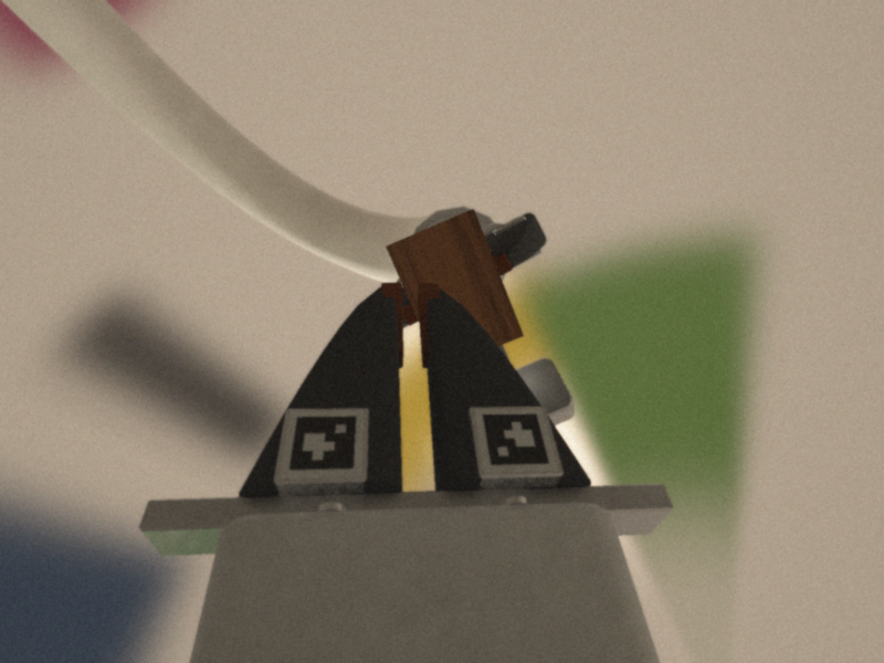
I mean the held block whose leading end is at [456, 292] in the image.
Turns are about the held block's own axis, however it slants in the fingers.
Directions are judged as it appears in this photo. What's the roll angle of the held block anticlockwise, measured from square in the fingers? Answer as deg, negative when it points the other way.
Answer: -7

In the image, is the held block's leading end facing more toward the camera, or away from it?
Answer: Toward
